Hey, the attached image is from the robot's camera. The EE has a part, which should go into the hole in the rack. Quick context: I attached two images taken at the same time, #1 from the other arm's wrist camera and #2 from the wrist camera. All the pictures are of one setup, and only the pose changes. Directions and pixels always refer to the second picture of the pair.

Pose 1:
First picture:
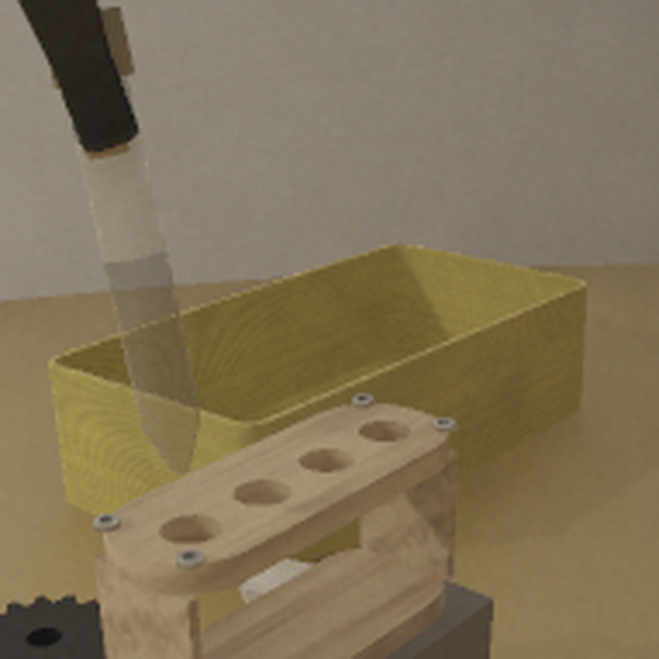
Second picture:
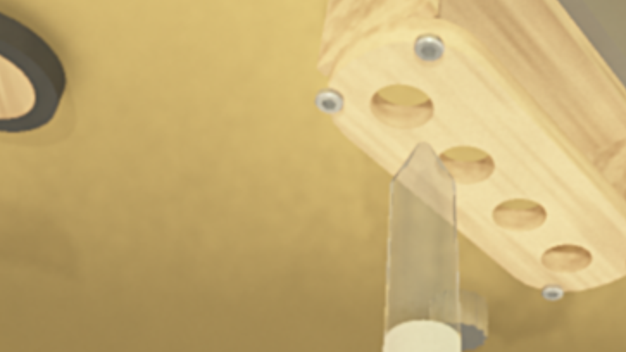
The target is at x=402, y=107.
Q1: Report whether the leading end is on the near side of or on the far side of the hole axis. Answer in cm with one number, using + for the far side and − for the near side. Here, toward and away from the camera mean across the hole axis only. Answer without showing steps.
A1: -0.10

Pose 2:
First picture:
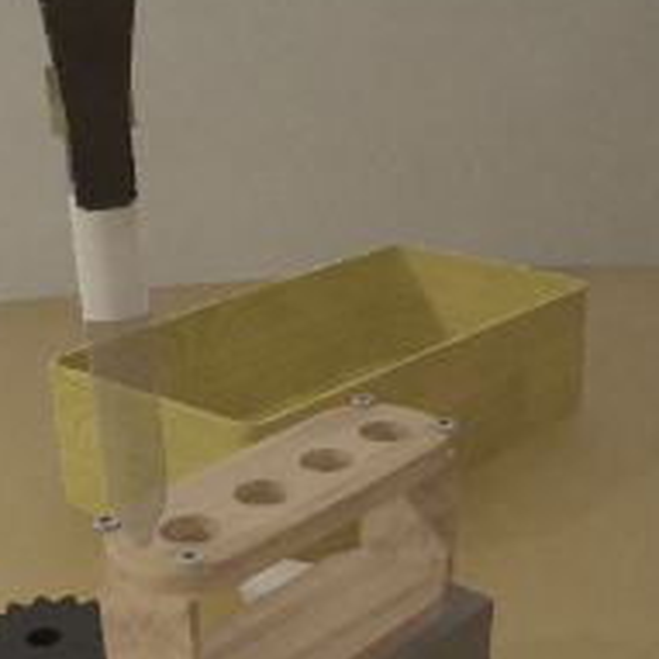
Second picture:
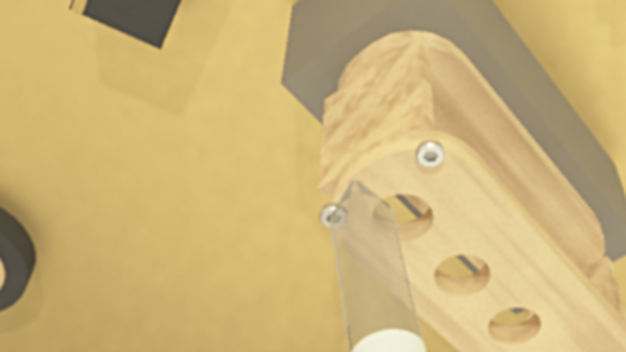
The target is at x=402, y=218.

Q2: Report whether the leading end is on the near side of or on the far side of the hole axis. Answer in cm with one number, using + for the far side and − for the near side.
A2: -1.10
